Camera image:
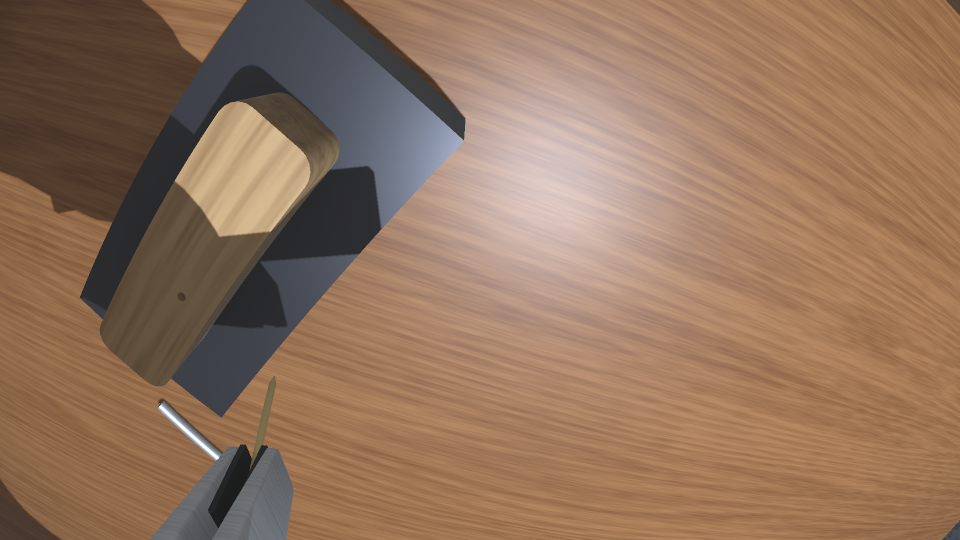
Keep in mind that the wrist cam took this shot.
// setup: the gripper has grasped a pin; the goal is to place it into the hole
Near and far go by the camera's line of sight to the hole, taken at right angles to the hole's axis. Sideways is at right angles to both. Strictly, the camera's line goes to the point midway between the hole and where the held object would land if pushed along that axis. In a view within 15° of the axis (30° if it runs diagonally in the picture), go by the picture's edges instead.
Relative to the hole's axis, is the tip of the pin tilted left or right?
left
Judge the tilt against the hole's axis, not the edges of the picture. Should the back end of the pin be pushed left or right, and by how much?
Left, 10°
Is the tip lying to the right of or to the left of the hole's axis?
right
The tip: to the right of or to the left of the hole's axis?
right
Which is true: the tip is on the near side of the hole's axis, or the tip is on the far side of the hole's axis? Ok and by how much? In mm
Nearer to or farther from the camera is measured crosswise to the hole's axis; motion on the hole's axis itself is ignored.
0.3 mm to the far side
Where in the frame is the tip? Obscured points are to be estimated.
[274, 376]
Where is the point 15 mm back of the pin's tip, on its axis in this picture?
[265, 416]
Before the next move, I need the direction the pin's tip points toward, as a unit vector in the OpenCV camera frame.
[-0.15, -0.49, 0.86]
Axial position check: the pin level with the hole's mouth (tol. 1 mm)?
yes
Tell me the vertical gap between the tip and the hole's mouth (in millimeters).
0.2
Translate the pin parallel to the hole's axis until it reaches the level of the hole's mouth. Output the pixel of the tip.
[274, 376]
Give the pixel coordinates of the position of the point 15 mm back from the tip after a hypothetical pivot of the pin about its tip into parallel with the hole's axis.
[255, 411]
